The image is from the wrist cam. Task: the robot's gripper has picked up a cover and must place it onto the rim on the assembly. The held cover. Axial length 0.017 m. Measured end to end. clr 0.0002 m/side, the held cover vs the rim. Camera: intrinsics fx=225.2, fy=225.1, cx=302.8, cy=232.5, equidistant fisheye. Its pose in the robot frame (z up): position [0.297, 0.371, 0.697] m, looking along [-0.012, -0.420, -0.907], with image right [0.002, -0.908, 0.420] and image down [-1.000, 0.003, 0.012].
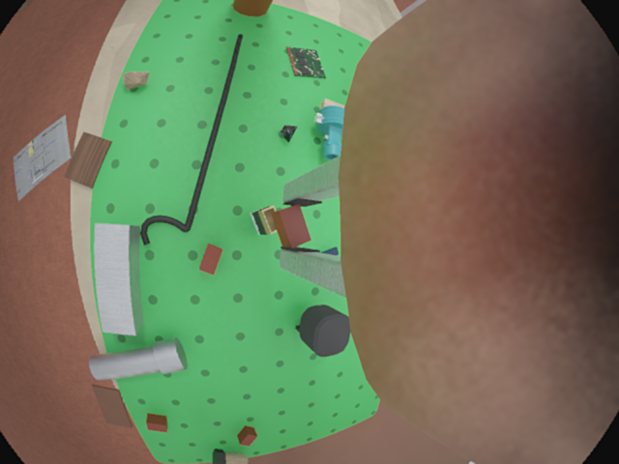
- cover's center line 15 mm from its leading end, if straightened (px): [294, 226]
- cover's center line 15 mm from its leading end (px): [294, 226]
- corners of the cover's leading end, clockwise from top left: [270, 212], [289, 206], [300, 239], [282, 246]
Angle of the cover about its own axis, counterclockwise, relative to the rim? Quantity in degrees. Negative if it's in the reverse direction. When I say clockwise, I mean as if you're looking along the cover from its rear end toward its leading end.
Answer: -2
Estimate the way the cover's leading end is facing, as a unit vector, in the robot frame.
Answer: [0.00, 0.00, -1.00]
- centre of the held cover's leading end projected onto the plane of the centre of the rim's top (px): [272, 227]
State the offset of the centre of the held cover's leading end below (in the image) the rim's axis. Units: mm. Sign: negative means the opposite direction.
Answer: 5
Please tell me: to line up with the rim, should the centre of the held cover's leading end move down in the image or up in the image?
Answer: up
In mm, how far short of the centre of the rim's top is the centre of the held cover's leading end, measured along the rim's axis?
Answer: Hard to tell from this far: roughly 23 to 41 mm. A closer look would help.
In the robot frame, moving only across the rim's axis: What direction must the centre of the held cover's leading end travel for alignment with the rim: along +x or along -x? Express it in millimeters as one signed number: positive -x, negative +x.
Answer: -6
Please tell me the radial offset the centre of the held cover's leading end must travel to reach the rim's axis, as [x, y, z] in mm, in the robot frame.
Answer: [5.5, 0.1, 0.0]
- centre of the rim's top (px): [272, 219]
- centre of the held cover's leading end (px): [285, 226]
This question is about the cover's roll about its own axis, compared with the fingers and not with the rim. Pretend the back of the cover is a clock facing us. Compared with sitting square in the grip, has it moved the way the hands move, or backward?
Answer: It has moved backward, 23°.
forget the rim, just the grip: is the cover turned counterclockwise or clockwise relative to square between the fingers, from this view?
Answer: counterclockwise
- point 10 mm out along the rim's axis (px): [276, 219]
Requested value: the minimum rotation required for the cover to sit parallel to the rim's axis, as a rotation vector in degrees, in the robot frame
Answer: [0, 0, 0]
